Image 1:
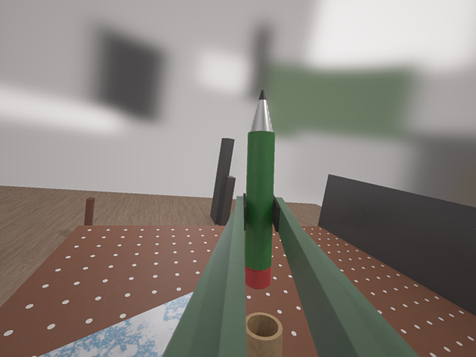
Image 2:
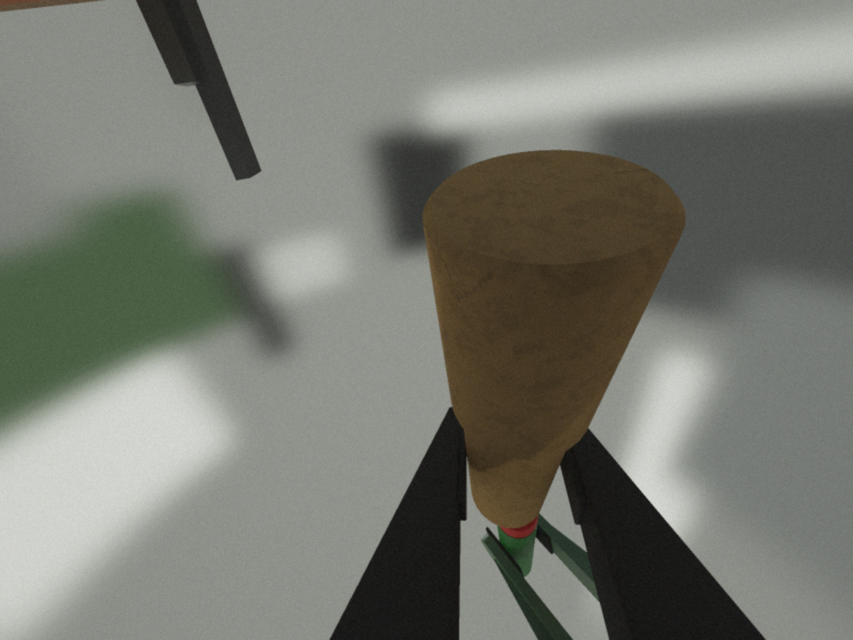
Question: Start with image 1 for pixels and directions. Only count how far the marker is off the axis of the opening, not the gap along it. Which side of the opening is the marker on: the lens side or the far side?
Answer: the lens side
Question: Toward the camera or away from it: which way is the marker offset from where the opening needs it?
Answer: Toward
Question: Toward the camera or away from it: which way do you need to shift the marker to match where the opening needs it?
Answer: Away
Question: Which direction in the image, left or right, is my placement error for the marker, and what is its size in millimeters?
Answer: Left, 3 mm
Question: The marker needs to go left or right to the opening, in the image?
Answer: Right
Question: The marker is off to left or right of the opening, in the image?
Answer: Left
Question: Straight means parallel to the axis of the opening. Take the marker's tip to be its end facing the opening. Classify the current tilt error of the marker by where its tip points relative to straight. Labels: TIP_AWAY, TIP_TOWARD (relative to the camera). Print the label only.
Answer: TIP_AWAY
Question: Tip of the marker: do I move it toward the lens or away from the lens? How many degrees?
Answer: Toward the lens, 5°
